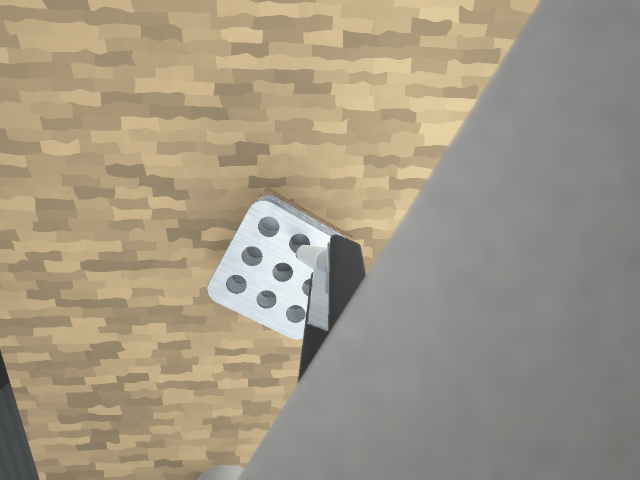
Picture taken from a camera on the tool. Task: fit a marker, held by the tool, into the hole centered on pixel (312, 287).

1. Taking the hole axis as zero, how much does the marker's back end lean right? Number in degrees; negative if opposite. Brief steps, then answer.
Leading end at [303, 253]
50 mm back along its center line: [313, 256]
If it were straight, that would be at [303, 280]
The difference has a component of 11.3 px right
At about 1.86 px/mm, that's 11.3 / 1.86 = 6.1 mm
Its back end leans asin(6.1 / 50) = 7° that way, so its leading end points left
So: 7
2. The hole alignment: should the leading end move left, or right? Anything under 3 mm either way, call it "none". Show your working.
Leading end at [303, 253], hole at [312, 287]
Gap along the axis ≈ 2.9 mm
Pushed straight in, it lands at [303, 251]
Its miss has a component of 7.2 px left
Scale that way ≈ 1.38 px/mm
Offset = 7.2 / 1.38 = 5.2 mm
So: Right
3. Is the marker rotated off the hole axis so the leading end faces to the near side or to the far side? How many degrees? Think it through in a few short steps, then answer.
Leading end at [303, 253]
50 mm back along its center line: [313, 256]
If it were straight, that would be at [303, 280]
The difference has a component of 22.0 px to the near side
At about 1.75 px/mm, that's 22.0 / 1.75 = 12.6 mm
Its back end leans asin(12.6 / 50) = 15° that way, so its leading end points to the far side
So: 15° to the far side
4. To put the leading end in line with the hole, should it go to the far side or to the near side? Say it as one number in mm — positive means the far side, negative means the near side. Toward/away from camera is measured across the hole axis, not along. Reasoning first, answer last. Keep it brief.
Leading end at [303, 253], hole at [312, 287]
Gap along the axis ≈ 2.9 mm
Pushed straight in, it lands at [303, 251]
Its miss has a component of 36.2 px to the near side
Scale that way ≈ 1.29 px/mm
Offset = 36.2 / 1.29 = 28.1 mm
So: 28.1
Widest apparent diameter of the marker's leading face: 14 px
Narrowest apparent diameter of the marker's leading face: 14 px
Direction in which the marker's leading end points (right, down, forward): [-0.17, 0.01, 0.99]
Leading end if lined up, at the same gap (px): [312, 289]
